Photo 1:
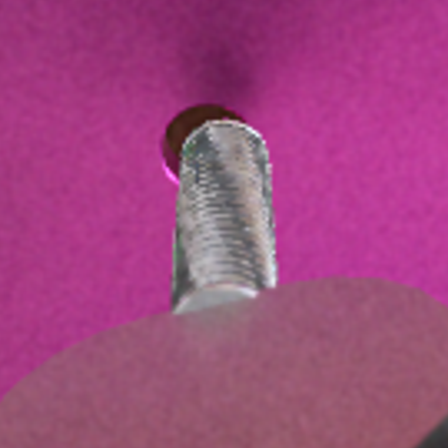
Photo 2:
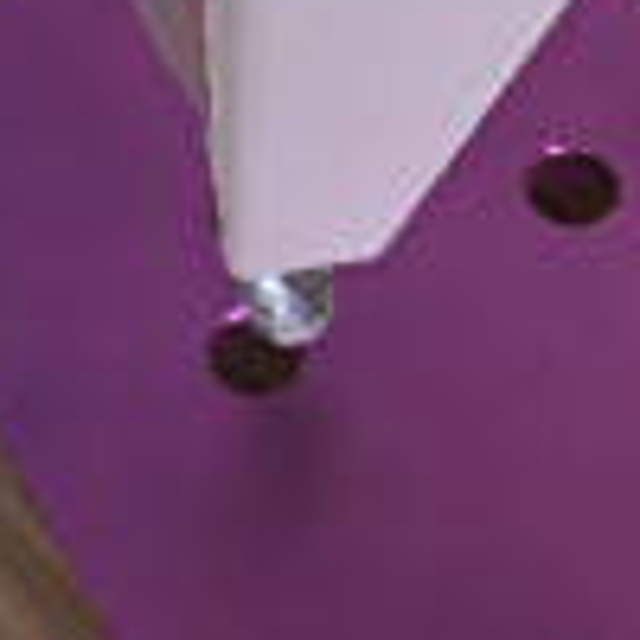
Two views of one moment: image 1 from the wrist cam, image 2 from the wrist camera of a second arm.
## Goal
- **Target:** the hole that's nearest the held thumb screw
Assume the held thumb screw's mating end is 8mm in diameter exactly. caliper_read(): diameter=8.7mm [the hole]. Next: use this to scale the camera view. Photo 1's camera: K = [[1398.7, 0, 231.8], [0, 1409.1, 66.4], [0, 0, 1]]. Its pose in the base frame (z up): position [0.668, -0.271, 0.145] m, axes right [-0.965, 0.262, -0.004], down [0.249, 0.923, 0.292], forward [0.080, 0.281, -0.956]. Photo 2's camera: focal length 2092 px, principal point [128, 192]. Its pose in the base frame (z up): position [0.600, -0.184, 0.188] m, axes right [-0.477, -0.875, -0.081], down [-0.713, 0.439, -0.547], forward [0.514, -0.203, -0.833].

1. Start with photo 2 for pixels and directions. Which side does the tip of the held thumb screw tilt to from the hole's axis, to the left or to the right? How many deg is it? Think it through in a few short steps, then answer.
Tip at [289, 305]
10 mm back along its center line: [277, 248]
If it were straight, that would be at [287, 244]
The difference has a component of 10.3 px to the left
At about 12.03 px/mm, that's 10.3 / 12.03 = 0.9 mm
Its back end leans asin(0.9 / 10) = 5° that way, so its tip points to the right
Answer: right, 5°
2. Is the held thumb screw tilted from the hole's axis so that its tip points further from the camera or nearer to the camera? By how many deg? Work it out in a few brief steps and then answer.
Tip at [289, 305]
10 mm back along its center line: [277, 248]
If it were straight, that would be at [287, 244]
The difference has a component of 2.8 px nearer to the camera
At about 10.21 px/mm, that's 2.8 / 10.21 = 0.3 mm
Its back end leans asin(0.3 / 10) = 2° that way, so its tip points further from the camera
Answer: further, 2°
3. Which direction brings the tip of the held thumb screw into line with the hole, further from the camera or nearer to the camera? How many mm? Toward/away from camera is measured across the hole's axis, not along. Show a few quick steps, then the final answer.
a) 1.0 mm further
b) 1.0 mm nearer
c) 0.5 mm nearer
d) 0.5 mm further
Photo 2: tip at [289, 305], hole at [255, 352]
Photo 1: tip at [224, 158], hole at [207, 149]
Let g be the gap along the axis, d the offset away from photo 2's camera, and s the offset to the right in photo 2
s ≈ 3.2 mm
In photo 2 it looks 4.0 mm out along the axis: 0.48 g + 0.88 d - 0.02 s = 4.0
In photo 1 it looks 1.5 mm across the axis (right is positive): -0.99 d + 0.17 s = 1.5
Solving: g = 10.2 mm, d = -1.0 mm
Answer: a
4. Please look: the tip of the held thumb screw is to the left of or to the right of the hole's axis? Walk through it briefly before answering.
Tip at [289, 305], hole at [255, 352]
Gap along the axis ≈ 10.1 mm
Pushed straight in, it lands at [291, 360]
Its miss has a component of 35.5 px to the right
Scale that way ≈ 10.94 px/mm
Offset = 35.5 / 10.94 = 3.2 mm
Answer: right
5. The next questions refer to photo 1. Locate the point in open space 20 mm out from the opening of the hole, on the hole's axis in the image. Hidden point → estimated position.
[202, 235]
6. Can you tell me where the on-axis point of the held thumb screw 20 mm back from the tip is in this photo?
[224, 276]
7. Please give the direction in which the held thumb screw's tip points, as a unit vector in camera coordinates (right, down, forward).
[0.00, -0.38, 0.93]
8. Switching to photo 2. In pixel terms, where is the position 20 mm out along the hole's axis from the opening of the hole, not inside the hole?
[248, 237]
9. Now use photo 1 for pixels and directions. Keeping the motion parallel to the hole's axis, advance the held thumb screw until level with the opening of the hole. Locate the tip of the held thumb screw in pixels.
[225, 120]
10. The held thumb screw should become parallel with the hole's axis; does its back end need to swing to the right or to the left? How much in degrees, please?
left, 1°
